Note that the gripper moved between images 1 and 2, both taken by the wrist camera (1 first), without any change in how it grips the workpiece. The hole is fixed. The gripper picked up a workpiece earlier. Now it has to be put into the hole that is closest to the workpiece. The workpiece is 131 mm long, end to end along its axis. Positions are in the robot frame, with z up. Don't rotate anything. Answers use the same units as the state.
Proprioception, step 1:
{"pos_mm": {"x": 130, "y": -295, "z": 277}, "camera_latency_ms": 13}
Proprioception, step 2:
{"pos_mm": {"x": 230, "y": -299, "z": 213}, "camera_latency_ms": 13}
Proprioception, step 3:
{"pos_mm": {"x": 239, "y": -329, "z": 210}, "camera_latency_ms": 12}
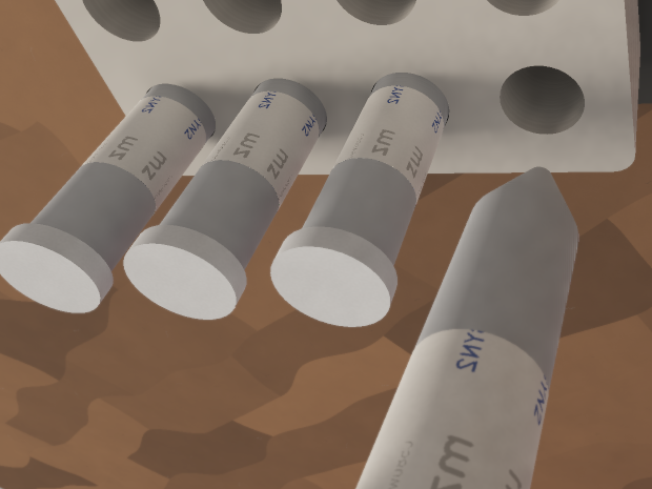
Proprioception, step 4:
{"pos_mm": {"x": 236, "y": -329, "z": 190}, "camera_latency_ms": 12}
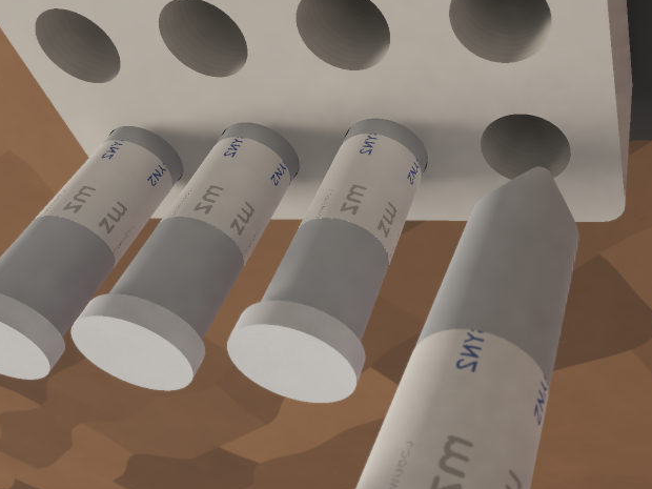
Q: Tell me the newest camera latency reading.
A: 12 ms
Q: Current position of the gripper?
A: {"x": 236, "y": -329, "z": 190}
